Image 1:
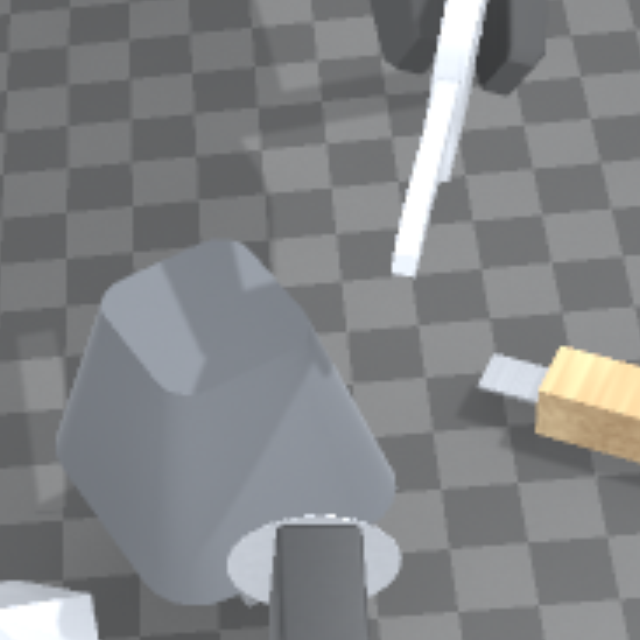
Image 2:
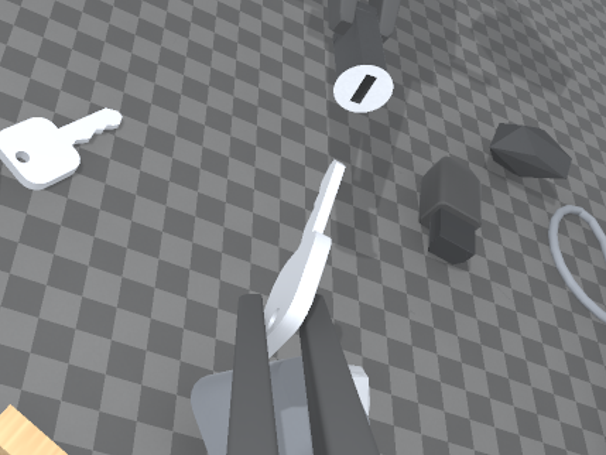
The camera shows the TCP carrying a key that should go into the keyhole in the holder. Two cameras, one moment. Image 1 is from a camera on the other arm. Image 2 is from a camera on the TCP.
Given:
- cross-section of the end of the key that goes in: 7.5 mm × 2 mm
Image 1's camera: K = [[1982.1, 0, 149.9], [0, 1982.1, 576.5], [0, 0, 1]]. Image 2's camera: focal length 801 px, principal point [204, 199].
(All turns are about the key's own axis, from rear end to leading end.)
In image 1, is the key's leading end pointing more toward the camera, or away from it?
Toward
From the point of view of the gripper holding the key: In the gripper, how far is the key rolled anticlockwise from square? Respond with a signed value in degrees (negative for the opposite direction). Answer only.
-19
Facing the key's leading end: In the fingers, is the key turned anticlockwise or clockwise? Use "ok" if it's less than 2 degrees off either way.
Anticlockwise
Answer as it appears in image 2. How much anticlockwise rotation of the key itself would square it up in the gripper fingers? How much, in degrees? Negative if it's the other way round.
+19
